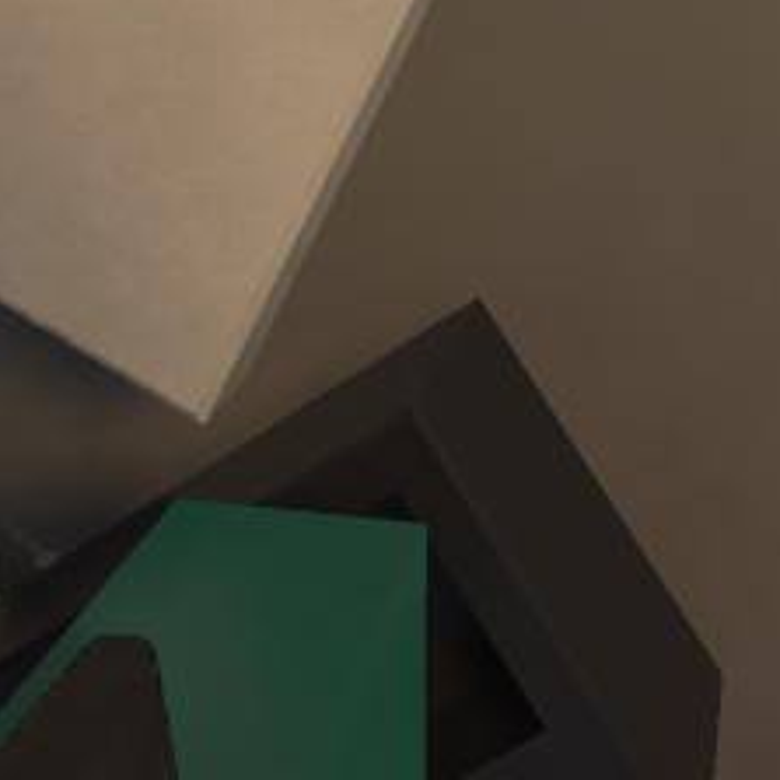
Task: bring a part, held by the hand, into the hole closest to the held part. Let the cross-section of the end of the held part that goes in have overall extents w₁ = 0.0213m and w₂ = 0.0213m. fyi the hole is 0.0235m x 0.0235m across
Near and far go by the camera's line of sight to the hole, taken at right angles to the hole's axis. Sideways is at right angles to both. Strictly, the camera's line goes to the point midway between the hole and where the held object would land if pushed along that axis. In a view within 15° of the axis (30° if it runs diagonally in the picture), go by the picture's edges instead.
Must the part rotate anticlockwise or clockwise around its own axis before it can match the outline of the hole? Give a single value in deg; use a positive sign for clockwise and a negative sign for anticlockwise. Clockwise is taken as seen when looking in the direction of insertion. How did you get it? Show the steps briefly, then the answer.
Across its leading end, its midline runs from (175, 625) to (425, 655)
Matched to the hole, that would run from (196, 701) to (402, 578)
So it's rolled about 35° clockwise
=> -35
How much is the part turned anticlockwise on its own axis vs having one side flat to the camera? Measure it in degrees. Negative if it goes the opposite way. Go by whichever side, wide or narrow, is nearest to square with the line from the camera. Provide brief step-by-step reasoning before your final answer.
Across its leading end, its midline runs from (175, 625) to (425, 655)
Square to the camera, that would run from (190, 566) to (409, 716)
So it's rolled about 28° anticlockwise
=> +28
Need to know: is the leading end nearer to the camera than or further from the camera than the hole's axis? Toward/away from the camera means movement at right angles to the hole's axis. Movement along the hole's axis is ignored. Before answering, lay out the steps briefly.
Leading end at (298, 640), hole at (362, 672)
Gap along the axis ≈ 12.1 mm
Pushed straight in, it lands at (333, 578)
Its miss has a component of 64.9 px nearer to the camera
Scale that way ≈ 10.83 px/mm
Offset = 64.9 / 10.83 = 6.0 mm
=> Nearer
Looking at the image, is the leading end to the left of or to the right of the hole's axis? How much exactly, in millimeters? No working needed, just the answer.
Left, 5.9 mm
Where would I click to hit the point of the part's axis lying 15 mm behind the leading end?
(247, 731)
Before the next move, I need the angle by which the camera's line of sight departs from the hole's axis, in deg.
29°
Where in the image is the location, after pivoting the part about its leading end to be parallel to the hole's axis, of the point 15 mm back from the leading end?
(247, 731)
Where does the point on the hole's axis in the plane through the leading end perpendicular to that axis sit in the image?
(329, 742)
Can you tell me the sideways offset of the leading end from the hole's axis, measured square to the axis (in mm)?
8.4 mm
